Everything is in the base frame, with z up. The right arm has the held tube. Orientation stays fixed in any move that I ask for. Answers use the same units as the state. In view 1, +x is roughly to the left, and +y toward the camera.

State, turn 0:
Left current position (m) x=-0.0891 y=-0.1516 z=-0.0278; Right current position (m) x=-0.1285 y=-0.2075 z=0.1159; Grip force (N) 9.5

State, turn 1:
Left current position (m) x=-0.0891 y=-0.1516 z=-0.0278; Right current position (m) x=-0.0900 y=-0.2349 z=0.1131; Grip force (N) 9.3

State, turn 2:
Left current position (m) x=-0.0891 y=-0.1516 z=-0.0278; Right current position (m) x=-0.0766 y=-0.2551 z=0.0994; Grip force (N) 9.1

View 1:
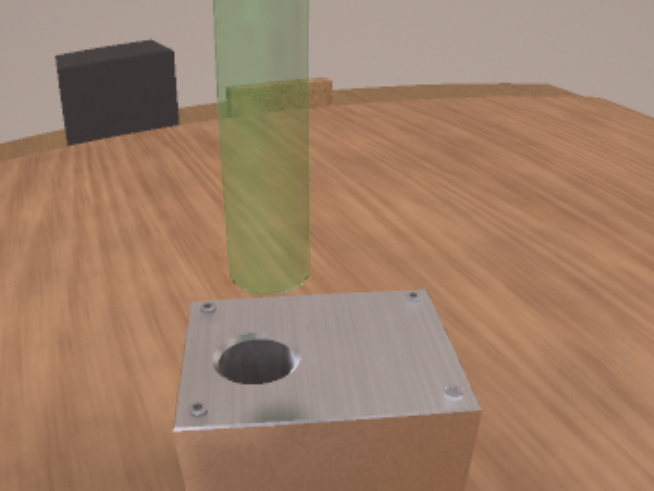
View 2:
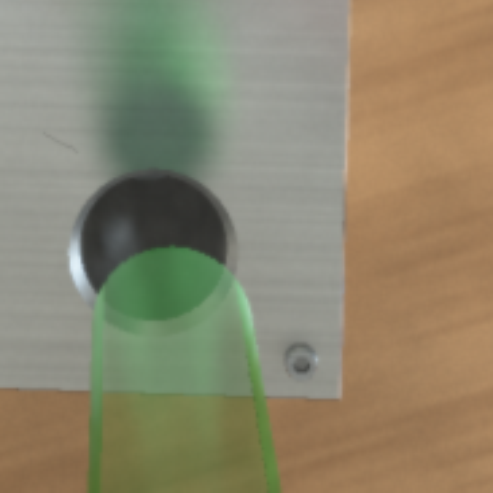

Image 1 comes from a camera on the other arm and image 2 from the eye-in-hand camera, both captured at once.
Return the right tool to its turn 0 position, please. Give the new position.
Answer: x=-0.1285 y=-0.2075 z=0.1159
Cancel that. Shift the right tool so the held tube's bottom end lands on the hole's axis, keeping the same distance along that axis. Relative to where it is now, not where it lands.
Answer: x=0.0044 y=-0.0012 z=0.0000
